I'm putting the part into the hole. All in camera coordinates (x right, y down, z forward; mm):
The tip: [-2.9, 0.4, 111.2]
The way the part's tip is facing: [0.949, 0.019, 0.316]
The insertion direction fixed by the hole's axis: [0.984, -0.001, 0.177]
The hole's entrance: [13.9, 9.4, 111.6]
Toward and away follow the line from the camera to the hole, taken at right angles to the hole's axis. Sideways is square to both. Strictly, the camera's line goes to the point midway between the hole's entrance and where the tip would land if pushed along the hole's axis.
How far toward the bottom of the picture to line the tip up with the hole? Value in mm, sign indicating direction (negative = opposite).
9.1

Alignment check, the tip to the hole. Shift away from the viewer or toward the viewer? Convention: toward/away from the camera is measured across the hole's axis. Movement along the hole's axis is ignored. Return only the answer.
Toward

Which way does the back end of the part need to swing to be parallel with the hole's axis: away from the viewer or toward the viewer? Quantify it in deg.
8° away

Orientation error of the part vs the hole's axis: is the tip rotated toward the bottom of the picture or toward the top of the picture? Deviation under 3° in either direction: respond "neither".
neither
